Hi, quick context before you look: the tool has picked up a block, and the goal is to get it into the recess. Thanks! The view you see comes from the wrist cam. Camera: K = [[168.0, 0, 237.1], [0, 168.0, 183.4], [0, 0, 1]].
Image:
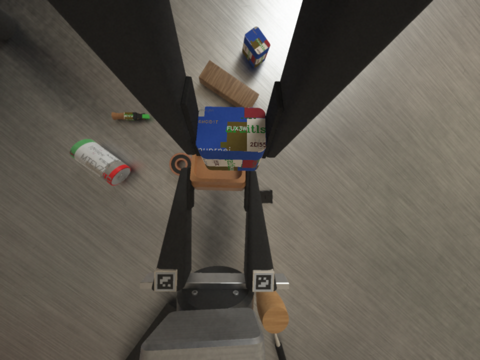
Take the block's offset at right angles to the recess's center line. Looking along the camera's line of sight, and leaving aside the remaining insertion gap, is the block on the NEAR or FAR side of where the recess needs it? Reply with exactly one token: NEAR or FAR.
NEAR

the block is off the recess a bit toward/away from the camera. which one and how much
toward, 5.0 mm

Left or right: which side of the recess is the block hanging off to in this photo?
right

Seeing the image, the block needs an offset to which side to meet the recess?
The left
